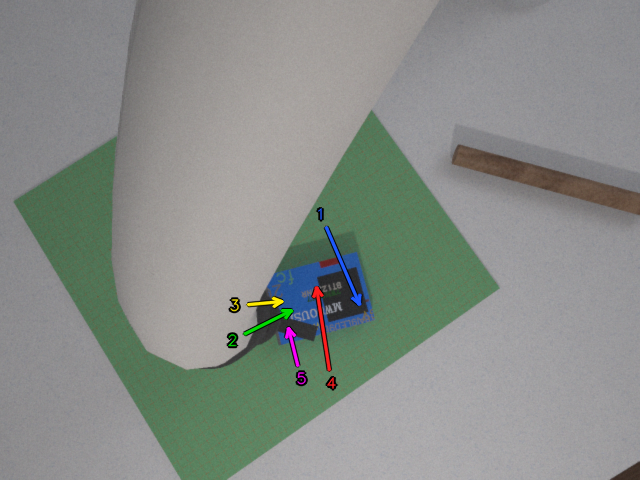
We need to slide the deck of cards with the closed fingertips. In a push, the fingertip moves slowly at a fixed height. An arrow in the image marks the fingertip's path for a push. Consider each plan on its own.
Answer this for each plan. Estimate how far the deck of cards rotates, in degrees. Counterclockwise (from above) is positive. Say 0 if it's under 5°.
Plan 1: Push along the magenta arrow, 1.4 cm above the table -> -18
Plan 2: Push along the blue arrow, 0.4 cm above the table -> -49
